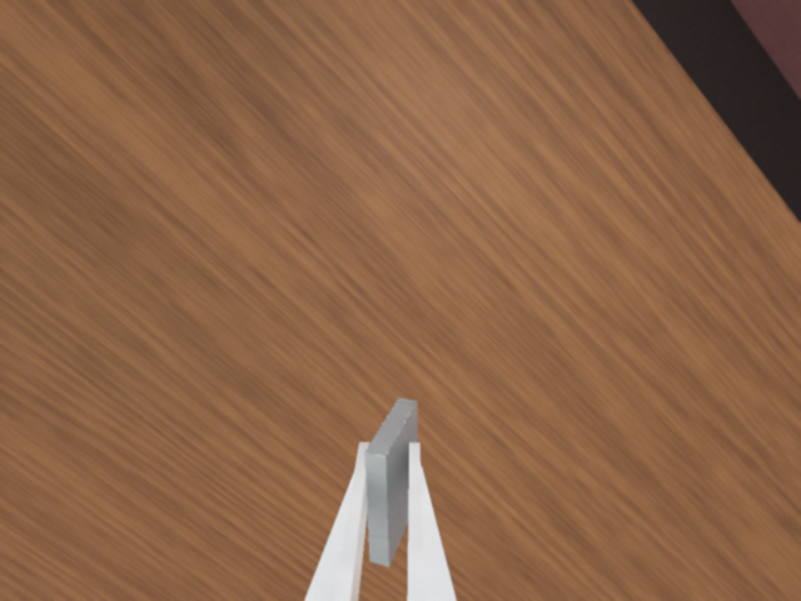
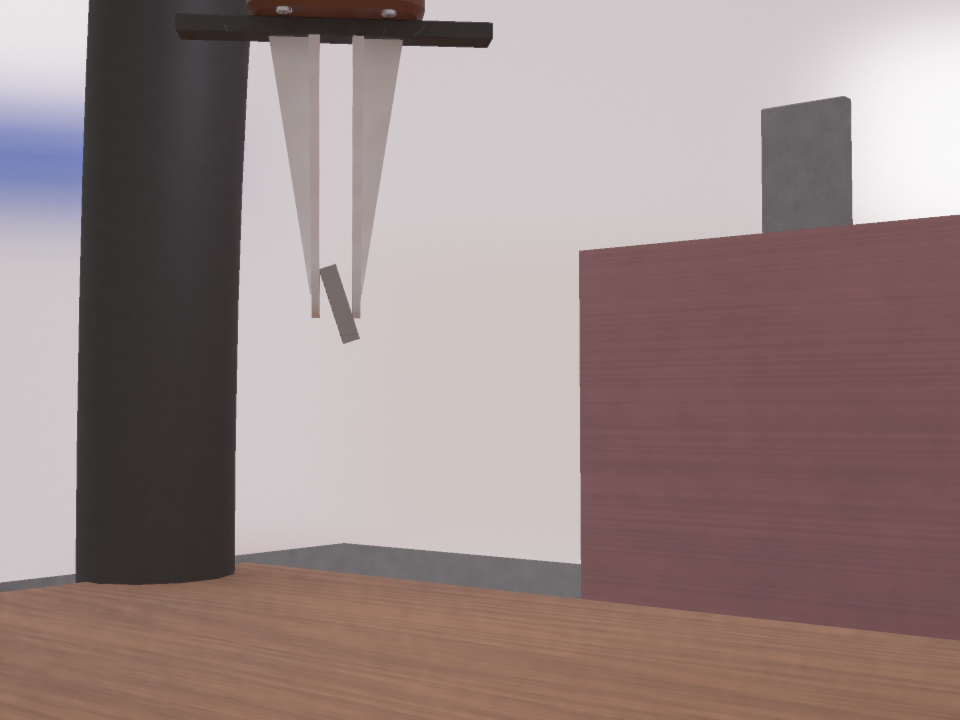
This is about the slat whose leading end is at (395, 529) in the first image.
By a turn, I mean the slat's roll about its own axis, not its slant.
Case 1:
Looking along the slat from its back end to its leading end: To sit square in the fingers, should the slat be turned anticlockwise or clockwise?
anticlockwise
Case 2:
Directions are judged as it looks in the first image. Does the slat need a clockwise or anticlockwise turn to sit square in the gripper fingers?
anticlockwise
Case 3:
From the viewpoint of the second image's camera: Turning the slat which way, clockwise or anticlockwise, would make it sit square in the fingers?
clockwise
